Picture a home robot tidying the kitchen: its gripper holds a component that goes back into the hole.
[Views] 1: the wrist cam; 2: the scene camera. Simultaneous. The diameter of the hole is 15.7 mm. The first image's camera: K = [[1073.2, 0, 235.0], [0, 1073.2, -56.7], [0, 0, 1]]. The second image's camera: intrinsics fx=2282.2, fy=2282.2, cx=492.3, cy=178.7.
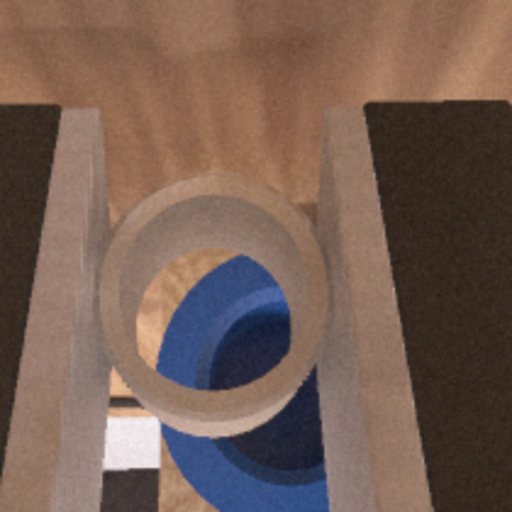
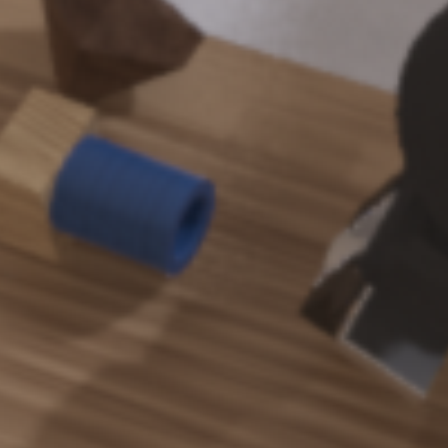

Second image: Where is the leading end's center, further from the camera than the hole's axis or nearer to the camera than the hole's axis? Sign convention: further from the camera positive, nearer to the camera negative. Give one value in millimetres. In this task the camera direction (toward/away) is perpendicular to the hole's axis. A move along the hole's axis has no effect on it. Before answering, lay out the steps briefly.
Leading end at (334, 256), hole at (191, 227)
Gap along the axis ≈ 37.3 mm
Pushed straight in, it lands at (204, 206)
Its miss has a component of 4.5 px further from the camera
Scale that way ≈ 1.29 px/mm
Offset = 4.5 / 1.29 = 3.5 mm
Answer: +3.5
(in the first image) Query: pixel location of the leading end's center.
(214, 327)
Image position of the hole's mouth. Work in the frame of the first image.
(288, 381)
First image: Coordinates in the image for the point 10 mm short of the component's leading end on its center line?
(213, 302)
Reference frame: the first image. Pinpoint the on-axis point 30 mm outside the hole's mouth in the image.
(313, 340)
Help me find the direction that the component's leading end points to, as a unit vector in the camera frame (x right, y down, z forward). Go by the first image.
[-0.02, 0.46, 0.89]
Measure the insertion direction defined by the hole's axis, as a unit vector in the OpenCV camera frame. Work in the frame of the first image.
[-0.02, 0.46, 0.89]
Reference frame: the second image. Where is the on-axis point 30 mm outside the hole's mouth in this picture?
(296, 269)
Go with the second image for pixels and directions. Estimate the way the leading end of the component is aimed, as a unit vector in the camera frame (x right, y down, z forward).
[-0.91, -0.34, 0.22]
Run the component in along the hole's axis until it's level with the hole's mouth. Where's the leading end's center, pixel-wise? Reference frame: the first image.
(214, 383)
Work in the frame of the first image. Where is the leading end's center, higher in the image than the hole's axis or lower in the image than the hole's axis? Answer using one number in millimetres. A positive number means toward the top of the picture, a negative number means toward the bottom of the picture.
-0.2
